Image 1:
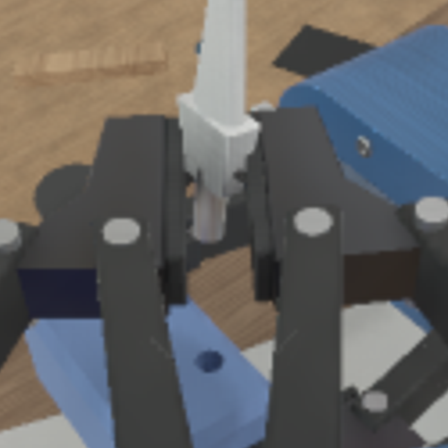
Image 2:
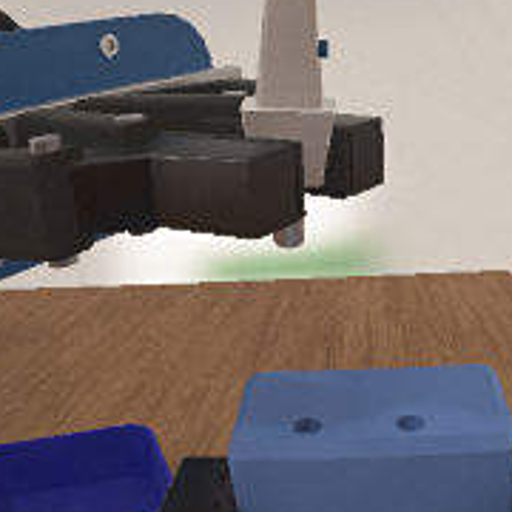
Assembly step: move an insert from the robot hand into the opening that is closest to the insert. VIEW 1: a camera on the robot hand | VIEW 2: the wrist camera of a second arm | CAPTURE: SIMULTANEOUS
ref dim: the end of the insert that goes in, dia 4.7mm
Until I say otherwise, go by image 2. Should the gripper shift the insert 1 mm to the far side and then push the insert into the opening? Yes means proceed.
No. Tilt the insert's rear end 3° left and 11° to the far side, pivoting on its tip. Then make that move, and push it straight in.
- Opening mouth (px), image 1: (209, 361)
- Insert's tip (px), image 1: (207, 233)
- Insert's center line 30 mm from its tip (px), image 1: (222, 58)
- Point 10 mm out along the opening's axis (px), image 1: (207, 328)
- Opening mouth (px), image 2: (306, 426)
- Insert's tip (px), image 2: (289, 241)
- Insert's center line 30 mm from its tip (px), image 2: (289, 45)
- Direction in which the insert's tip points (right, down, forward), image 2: [-0.05, 0.86, 0.51]
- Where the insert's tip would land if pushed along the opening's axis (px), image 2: (304, 429)
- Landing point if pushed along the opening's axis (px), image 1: (215, 359)
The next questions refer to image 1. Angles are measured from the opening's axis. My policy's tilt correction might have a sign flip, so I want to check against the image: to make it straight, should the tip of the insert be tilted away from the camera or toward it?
The tip should be tilted away from the camera.
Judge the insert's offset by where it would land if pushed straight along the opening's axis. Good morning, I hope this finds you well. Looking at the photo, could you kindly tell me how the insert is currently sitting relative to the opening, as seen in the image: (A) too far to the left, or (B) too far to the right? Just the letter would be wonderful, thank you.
B
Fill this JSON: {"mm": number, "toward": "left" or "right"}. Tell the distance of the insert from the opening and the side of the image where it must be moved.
{"mm": 1, "toward": "left"}
